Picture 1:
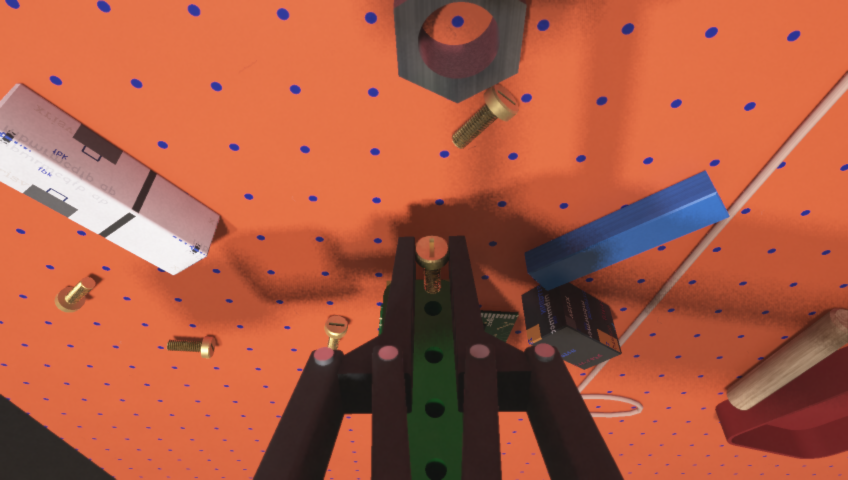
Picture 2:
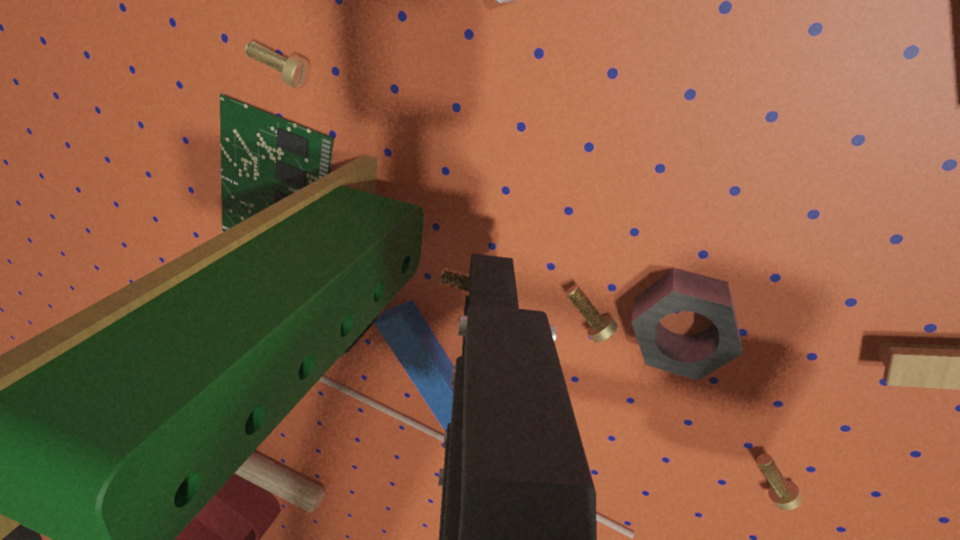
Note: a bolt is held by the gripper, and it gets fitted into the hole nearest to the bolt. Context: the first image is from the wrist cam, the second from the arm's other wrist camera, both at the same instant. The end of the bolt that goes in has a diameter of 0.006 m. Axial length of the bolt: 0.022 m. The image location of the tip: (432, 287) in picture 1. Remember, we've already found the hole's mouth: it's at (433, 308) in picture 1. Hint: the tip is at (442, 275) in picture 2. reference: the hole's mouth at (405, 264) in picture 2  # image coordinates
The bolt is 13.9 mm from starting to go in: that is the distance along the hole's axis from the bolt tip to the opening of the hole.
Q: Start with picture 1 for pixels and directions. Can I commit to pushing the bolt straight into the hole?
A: Yes. It's lined up and straight, so slide it straight in.
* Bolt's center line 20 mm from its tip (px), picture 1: (431, 252)
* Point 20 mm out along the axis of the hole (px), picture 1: (432, 276)
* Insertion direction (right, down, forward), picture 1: [0.02, 0.64, 0.77]
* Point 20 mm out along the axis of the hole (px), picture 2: (460, 280)
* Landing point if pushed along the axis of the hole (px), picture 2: (405, 264)
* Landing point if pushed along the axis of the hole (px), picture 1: (433, 308)
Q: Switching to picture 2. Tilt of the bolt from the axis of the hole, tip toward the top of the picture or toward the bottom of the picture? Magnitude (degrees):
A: 0°
